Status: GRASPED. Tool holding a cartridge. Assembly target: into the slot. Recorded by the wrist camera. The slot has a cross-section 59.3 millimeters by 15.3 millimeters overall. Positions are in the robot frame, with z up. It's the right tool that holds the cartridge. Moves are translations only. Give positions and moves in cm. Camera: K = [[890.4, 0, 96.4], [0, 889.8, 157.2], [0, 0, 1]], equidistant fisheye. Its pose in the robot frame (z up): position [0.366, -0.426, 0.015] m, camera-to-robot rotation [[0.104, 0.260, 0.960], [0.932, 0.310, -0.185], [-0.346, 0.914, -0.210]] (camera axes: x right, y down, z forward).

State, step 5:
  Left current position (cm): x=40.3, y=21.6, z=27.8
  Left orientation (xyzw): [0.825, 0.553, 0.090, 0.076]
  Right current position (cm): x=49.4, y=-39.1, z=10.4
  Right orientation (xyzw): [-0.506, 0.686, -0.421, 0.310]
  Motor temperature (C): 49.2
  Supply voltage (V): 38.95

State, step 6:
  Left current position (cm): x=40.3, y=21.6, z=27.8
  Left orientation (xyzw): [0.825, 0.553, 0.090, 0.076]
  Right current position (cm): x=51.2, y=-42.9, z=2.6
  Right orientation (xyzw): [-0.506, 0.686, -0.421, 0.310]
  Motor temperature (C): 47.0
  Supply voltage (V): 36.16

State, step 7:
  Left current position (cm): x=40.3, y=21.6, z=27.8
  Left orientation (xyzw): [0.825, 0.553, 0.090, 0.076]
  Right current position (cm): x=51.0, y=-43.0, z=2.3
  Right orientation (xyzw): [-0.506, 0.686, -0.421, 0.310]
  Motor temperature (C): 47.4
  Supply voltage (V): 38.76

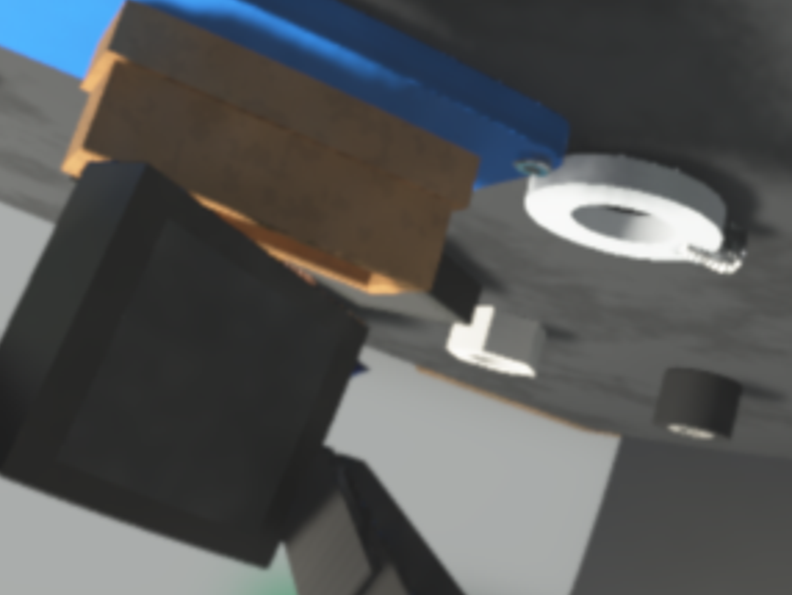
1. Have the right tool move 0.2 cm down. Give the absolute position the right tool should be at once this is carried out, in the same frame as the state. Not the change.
x=51.0, y=-43.0, z=2.1
